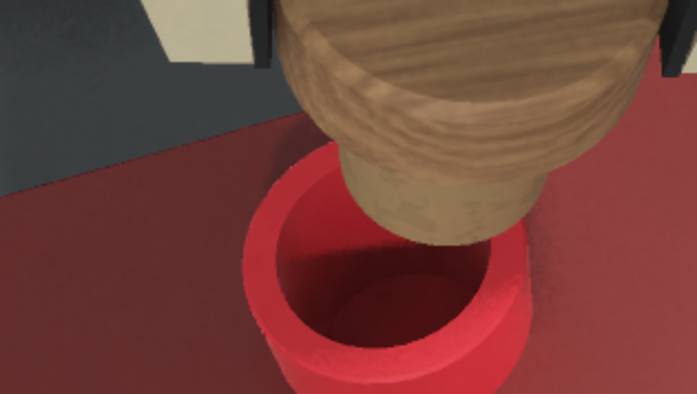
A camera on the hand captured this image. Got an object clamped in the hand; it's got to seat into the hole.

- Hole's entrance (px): (381, 249)
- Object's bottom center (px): (444, 154)
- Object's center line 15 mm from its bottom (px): (459, 43)
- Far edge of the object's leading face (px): (424, 67)
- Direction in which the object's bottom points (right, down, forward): [-0.02, 0.32, 0.95]
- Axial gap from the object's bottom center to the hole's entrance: 12.0 mm
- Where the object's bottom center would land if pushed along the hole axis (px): (455, 223)
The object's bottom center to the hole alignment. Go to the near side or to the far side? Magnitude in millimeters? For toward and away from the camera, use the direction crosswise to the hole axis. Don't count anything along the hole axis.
Near side, 0.9 mm
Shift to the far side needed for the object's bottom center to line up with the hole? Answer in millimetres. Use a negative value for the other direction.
-0.9
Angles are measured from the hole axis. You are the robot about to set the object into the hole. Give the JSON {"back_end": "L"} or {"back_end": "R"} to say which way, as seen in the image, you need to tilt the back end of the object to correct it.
{"back_end": "L"}
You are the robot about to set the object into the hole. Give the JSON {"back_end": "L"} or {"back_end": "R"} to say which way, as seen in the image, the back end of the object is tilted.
{"back_end": "R"}
